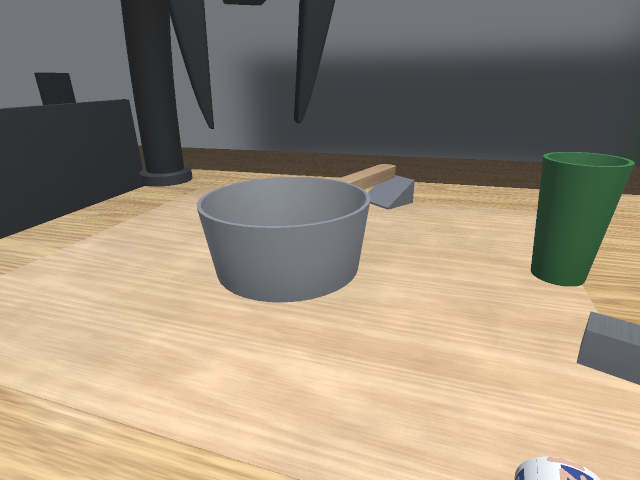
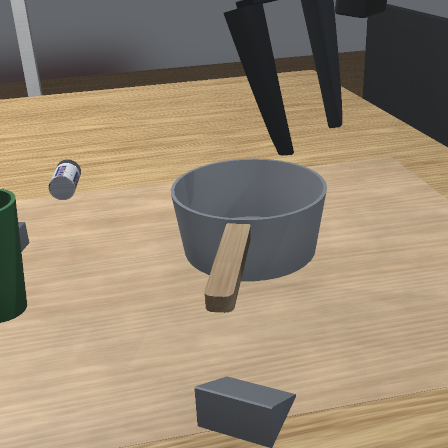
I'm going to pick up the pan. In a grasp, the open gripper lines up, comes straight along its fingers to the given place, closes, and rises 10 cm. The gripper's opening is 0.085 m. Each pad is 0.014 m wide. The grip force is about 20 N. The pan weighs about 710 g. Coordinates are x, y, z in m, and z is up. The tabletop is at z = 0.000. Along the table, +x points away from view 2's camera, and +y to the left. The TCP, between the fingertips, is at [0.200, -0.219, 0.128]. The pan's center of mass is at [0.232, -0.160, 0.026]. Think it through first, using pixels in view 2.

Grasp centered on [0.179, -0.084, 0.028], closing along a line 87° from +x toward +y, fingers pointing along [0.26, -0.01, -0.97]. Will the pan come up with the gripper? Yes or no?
Open fingertips: [127, 253] and [215, 252]
Their height above the table: 0.028 m
Way in: a finger hits the pan at [216, 218].
Answer: No
